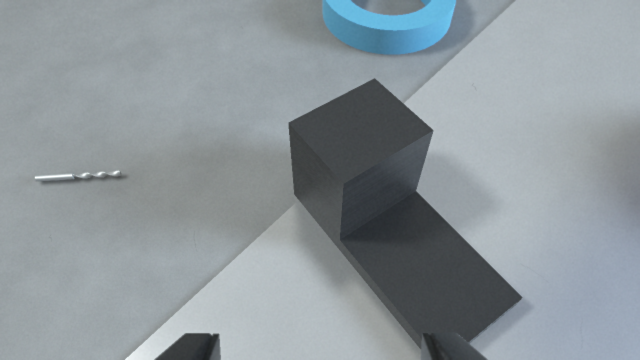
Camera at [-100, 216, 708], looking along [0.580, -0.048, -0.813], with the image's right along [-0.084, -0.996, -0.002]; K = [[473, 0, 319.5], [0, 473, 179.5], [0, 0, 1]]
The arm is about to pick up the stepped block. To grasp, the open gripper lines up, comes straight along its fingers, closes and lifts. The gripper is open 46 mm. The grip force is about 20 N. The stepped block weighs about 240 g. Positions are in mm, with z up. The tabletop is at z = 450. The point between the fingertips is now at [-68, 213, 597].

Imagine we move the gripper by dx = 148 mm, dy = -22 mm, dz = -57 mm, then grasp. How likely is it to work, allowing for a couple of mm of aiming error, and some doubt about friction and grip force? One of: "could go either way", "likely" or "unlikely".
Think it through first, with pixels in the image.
Open fingertips: [293, 82] and [383, 82]
Their height above the table: 90 mm
Way in: clear.
Between the pads: nothing. They close 24 mm to the side of it.
Answer: unlikely

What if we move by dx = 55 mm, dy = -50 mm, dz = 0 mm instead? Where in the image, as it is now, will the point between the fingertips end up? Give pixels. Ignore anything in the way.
[468, 145]

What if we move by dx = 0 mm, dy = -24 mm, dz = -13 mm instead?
[415, 352]
